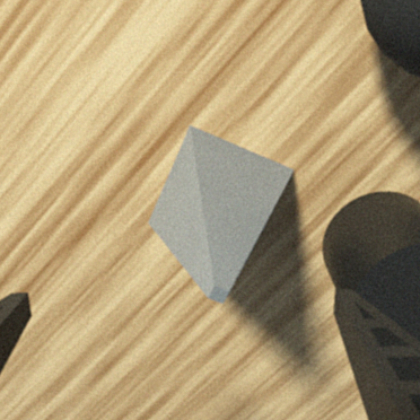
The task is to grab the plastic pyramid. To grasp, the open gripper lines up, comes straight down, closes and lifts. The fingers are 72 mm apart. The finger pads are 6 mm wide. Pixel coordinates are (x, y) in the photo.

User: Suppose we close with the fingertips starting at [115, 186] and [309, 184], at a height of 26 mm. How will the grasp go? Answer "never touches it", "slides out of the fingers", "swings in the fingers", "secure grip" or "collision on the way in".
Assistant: slides out of the fingers
